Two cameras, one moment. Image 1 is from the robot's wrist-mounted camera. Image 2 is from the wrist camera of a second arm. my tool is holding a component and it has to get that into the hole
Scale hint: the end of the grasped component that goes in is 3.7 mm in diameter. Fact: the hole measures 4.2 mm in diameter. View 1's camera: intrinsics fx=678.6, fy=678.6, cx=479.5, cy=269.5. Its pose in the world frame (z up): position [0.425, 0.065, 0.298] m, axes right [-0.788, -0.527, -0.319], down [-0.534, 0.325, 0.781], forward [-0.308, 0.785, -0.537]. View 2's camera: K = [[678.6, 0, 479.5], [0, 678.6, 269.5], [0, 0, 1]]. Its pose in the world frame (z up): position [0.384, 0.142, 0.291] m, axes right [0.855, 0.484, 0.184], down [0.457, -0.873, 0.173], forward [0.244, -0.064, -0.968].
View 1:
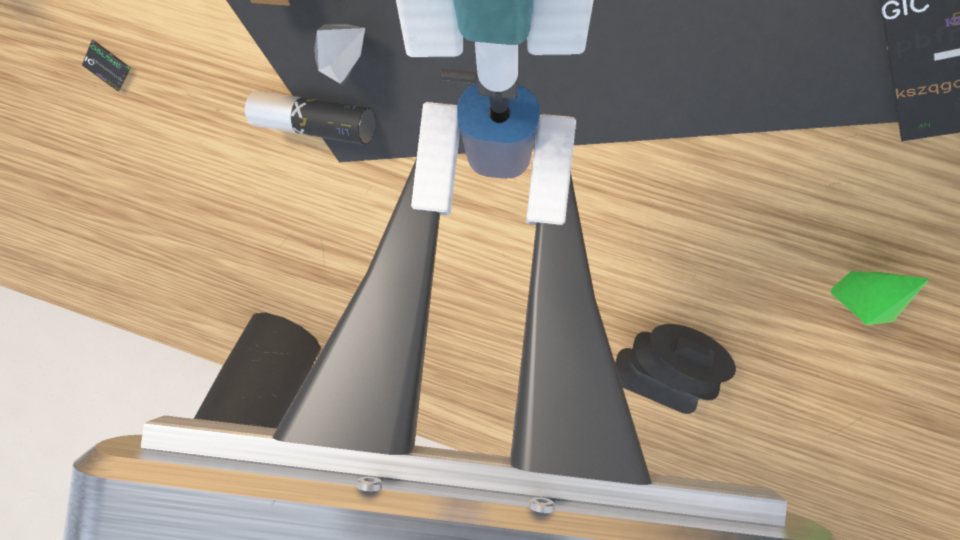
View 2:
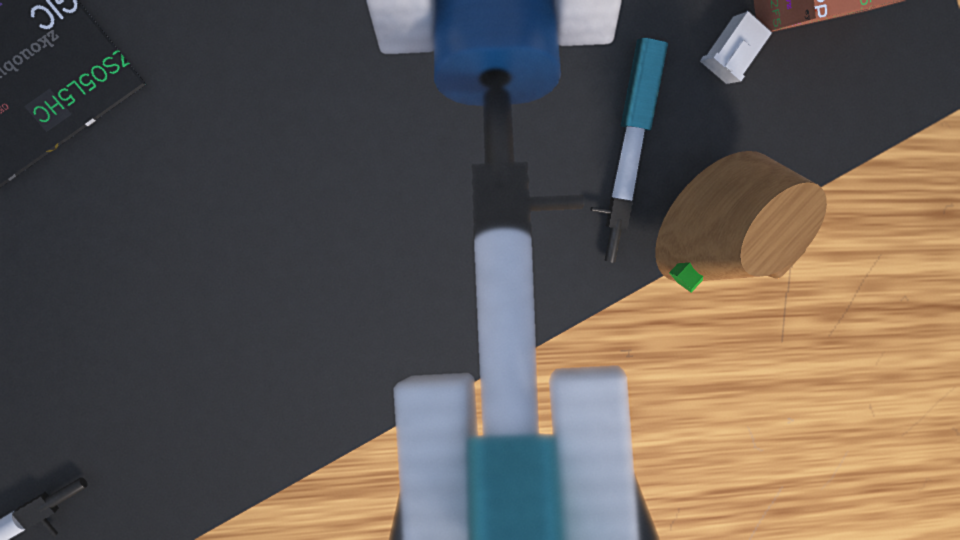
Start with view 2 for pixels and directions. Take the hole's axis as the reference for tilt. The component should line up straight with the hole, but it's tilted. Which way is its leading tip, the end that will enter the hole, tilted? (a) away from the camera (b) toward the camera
a

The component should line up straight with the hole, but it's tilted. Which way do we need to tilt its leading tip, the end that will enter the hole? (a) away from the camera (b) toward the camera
b

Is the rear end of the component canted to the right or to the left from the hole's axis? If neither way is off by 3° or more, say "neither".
neither

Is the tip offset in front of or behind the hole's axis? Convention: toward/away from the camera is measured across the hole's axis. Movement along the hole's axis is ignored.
Behind

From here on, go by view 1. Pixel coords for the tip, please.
(499, 104)

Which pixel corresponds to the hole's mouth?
(499, 112)

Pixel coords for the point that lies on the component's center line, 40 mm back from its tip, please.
(495, 31)

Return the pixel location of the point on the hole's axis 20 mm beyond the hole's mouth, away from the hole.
(499, 80)

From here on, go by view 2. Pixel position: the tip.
(496, 95)

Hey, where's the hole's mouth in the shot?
(495, 78)

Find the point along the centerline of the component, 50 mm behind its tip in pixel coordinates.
(513, 487)

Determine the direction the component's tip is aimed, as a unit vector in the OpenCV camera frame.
[-0.02, -0.92, 0.39]

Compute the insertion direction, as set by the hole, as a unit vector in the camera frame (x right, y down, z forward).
[-0.02, -0.93, 0.36]

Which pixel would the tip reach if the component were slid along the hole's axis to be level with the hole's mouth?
(496, 83)

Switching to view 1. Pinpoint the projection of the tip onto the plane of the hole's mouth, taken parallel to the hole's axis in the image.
(499, 106)

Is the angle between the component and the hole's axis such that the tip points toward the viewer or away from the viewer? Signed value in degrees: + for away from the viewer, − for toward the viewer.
2

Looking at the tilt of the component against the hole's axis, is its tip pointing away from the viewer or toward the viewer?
Away

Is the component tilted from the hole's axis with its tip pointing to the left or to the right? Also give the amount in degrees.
Right, 1°
